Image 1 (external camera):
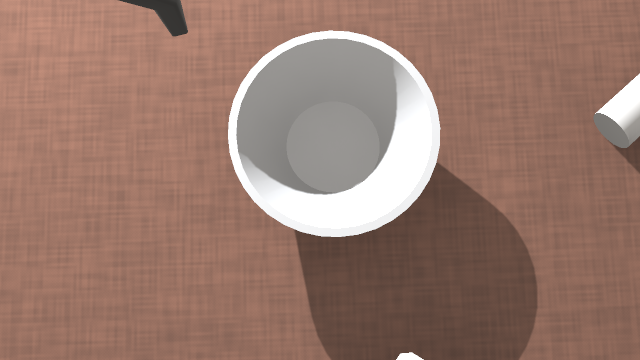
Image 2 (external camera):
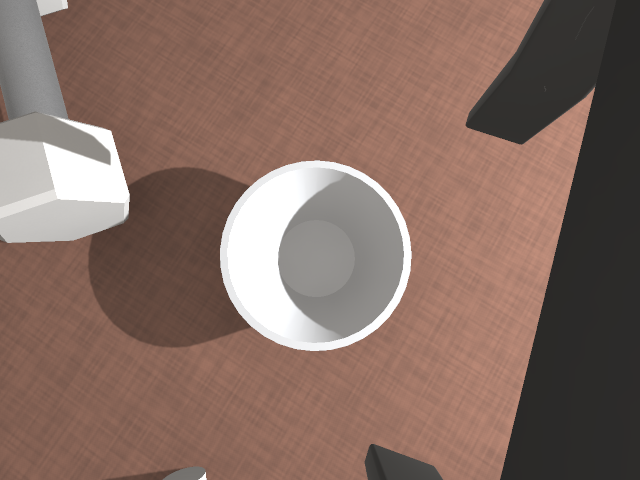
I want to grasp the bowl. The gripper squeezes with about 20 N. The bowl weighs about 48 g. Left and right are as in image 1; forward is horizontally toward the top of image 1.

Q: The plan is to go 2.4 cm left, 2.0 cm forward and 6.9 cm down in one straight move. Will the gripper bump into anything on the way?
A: No
